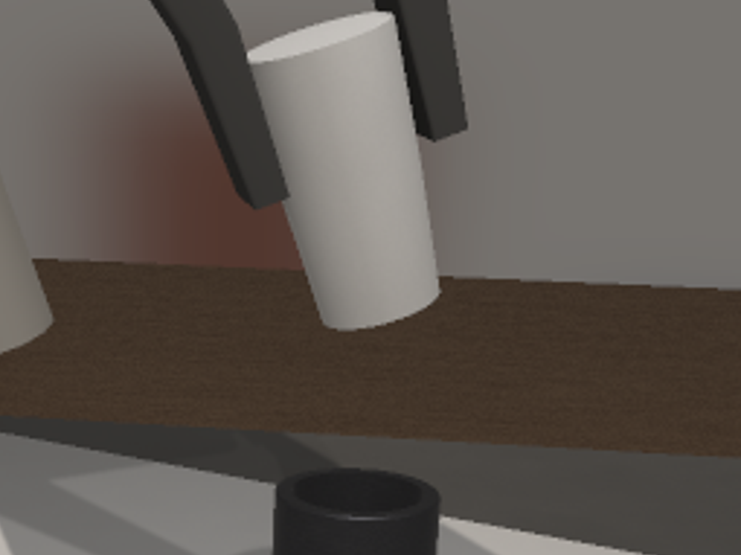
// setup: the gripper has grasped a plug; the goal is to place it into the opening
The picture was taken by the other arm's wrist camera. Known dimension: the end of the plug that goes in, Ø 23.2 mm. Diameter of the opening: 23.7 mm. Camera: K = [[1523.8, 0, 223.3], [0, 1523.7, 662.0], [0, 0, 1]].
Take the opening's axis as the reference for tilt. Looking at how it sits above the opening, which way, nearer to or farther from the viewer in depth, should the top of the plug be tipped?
Away from the viewer
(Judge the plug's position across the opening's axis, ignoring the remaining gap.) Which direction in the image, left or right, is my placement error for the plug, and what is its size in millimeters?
Right, 2 mm
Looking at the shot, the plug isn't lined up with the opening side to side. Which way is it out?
Right
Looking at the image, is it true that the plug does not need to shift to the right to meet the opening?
Yes
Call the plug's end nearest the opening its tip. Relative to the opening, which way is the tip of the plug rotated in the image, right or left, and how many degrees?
Right, 16 degrees
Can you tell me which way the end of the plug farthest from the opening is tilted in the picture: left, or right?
Left
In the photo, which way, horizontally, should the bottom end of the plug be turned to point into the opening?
Left
